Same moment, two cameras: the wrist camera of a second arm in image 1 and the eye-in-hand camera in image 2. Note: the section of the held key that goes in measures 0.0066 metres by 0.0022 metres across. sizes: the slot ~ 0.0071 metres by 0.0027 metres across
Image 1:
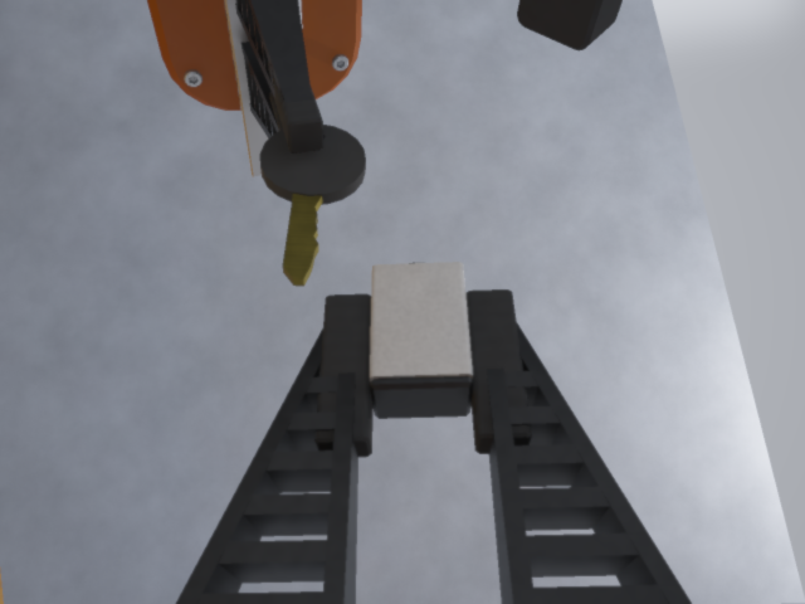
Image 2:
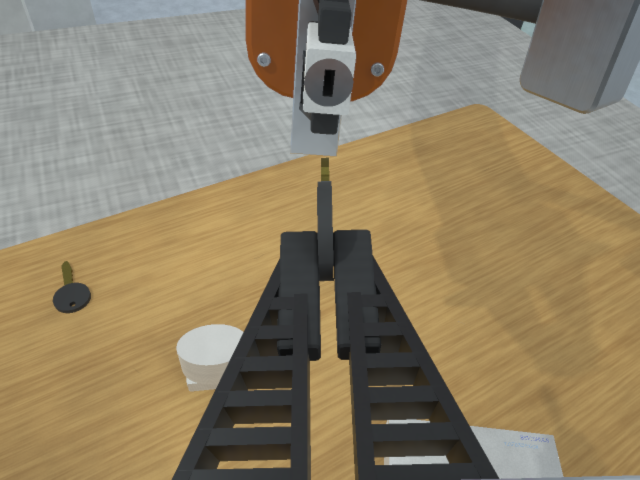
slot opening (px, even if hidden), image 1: (418,283)
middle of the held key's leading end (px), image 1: (298,282)
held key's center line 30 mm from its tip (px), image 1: (312,172)
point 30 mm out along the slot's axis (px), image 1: (414,172)
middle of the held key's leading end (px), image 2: (325,160)
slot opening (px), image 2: (328,83)
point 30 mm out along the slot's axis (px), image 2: (332,137)
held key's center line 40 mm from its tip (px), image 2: (325,249)
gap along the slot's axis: 0 mm
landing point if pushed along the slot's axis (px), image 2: (325,160)
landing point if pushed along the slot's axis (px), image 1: (298,283)
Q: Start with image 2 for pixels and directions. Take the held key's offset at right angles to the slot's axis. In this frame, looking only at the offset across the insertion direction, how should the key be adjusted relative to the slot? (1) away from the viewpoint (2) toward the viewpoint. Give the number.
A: 2
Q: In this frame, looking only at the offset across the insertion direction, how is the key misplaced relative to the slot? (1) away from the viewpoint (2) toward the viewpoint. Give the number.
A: 1
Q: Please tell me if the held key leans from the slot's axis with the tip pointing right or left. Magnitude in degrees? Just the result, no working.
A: right, 1°
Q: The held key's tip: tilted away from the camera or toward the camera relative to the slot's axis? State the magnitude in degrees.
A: away, 1°
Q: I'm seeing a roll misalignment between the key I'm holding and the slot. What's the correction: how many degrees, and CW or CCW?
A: 7° CW
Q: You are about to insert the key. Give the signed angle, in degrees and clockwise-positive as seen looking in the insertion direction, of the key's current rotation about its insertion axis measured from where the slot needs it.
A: -7°
